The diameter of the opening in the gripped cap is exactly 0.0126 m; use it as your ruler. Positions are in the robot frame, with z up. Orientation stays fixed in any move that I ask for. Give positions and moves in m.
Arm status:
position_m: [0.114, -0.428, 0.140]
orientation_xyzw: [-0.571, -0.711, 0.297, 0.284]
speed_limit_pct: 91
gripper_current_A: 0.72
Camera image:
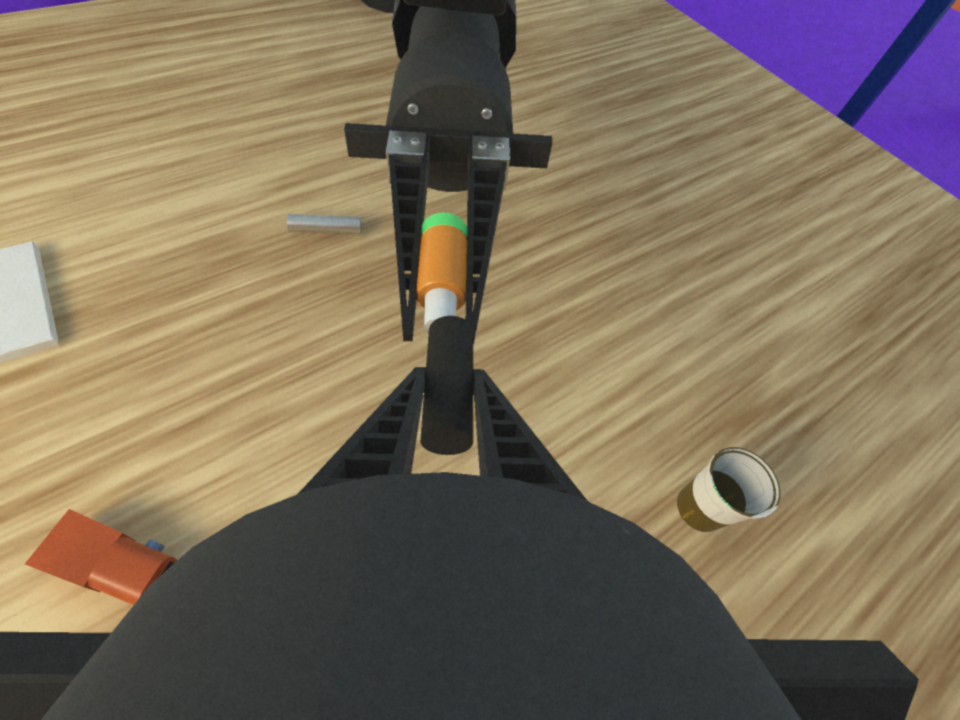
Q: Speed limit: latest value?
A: 91%
